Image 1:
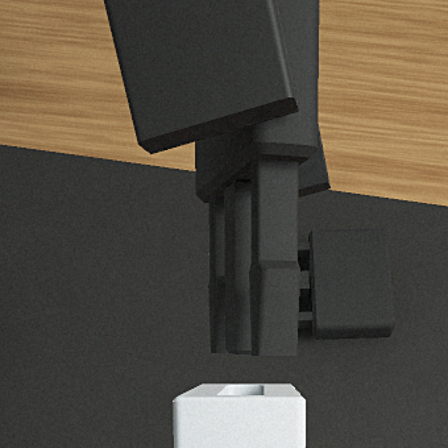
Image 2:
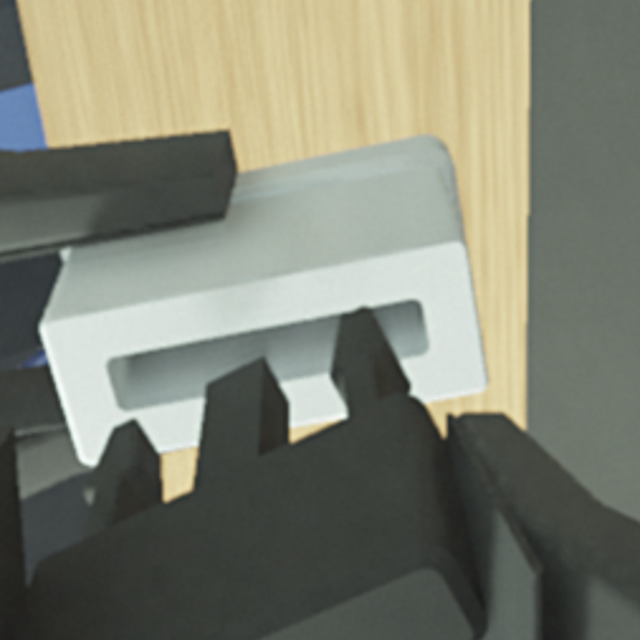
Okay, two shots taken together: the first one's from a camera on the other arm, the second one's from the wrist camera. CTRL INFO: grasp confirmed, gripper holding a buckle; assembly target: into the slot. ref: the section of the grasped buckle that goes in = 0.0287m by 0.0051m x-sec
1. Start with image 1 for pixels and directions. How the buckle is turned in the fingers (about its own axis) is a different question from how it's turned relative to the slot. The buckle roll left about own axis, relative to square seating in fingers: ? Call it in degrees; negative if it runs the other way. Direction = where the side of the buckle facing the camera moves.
-27
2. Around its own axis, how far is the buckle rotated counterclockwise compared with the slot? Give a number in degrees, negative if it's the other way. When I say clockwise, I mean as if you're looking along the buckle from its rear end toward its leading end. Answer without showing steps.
+16
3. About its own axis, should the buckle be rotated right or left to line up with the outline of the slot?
left
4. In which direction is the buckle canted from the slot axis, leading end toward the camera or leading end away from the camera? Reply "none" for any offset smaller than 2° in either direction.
none
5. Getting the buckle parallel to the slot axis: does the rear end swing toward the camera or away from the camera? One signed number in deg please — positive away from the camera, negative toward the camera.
+1
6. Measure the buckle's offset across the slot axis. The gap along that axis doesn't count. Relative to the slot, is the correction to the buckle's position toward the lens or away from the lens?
Away from the lens
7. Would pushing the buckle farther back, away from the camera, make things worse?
No
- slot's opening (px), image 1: (243, 389)
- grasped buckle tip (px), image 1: (249, 354)
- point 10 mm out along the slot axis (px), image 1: (243, 315)
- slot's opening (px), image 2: (267, 356)
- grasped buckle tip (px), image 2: (249, 390)
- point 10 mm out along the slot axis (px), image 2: (266, 403)
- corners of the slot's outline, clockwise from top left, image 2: (102, 358), (422, 296), (432, 354), (118, 414)
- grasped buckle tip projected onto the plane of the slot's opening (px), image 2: (249, 368)
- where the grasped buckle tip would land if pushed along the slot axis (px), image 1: (249, 390)
